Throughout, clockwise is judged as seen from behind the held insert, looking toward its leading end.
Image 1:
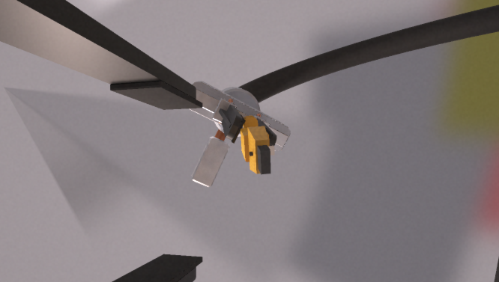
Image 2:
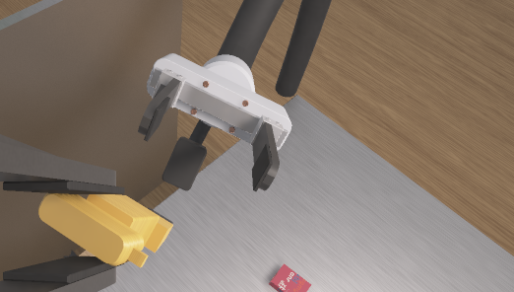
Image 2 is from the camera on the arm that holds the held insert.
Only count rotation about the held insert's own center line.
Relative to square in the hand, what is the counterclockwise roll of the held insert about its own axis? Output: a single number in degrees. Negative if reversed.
-30.2
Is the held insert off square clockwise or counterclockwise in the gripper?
Clockwise
